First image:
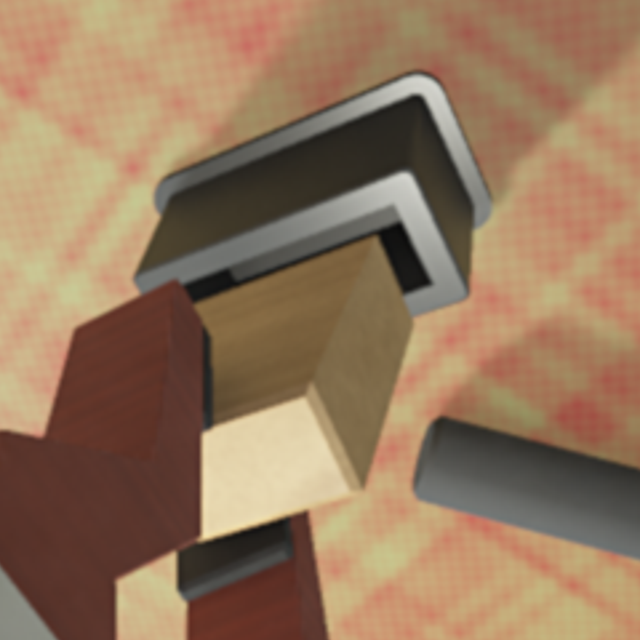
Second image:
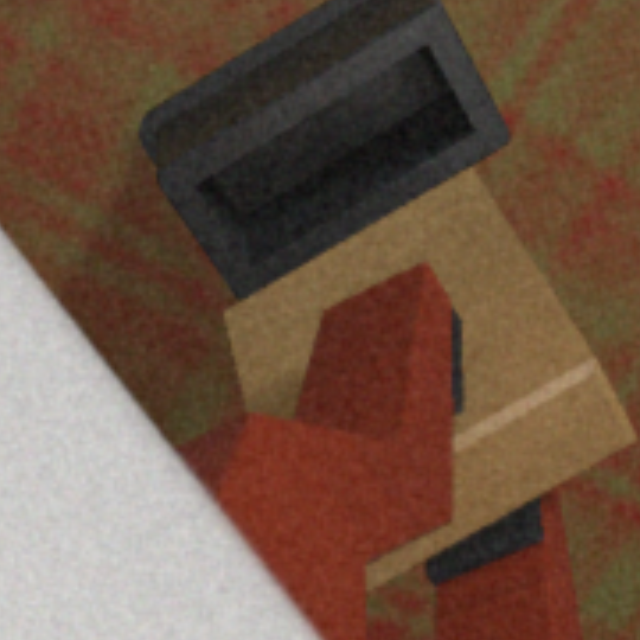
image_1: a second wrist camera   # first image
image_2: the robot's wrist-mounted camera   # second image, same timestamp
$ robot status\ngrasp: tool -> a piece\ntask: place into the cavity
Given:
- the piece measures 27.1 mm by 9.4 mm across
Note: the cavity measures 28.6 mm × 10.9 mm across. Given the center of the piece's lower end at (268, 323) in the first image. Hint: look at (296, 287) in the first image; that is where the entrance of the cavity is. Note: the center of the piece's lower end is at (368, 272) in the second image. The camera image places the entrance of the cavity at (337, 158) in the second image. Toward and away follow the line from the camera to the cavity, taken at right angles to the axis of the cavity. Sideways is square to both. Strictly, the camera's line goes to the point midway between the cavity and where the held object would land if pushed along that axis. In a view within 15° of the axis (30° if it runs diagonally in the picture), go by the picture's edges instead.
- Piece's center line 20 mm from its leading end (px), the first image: (219, 411)
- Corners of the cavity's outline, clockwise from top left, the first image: (165, 290), (394, 203), (434, 285), (209, 362)
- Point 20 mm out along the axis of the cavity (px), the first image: (269, 390)
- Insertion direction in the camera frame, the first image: [0.20, -0.60, 0.78]
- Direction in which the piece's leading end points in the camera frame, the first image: [0.26, -0.44, 0.86]
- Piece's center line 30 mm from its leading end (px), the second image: (449, 458)
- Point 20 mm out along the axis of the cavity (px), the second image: (363, 212)
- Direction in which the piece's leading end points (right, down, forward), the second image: [-0.26, -0.57, 0.78]
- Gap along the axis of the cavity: 18 mm
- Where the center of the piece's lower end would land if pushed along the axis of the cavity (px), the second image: (345, 217)
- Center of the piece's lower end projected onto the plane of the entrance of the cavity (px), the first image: (293, 235)
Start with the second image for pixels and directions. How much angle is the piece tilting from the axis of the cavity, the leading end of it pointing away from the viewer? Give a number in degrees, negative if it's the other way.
-11.0
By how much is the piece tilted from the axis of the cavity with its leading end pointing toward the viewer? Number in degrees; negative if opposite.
11.0
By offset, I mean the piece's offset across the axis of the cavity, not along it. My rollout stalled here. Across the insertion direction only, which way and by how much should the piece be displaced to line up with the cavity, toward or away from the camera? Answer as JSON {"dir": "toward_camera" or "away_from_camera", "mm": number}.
{"dir": "toward_camera", "mm": 6}
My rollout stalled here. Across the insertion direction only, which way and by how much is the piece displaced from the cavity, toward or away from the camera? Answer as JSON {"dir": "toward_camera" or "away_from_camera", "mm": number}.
{"dir": "away_from_camera", "mm": 6}
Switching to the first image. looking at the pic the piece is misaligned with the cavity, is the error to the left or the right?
to the left
